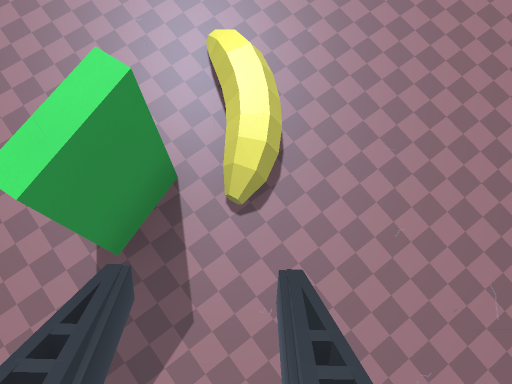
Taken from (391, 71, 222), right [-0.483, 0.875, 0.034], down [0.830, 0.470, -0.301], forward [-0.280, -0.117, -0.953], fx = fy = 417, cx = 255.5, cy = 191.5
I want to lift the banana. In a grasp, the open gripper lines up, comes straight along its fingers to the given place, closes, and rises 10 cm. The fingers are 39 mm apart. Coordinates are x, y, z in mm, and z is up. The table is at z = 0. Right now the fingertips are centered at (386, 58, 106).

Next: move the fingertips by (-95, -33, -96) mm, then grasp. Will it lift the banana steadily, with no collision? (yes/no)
yes

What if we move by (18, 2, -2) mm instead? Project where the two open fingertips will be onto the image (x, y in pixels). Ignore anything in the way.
(104, 346) and (253, 350)

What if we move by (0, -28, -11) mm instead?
(63, 239) and (192, 243)

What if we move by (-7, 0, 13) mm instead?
(137, 251) and (295, 255)

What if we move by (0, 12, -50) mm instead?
(192, 310) and (294, 313)

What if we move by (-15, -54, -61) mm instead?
(83, 204) and (173, 207)

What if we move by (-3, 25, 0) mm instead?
(217, 318) and (363, 322)

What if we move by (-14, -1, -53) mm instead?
(184, 262) and (281, 264)
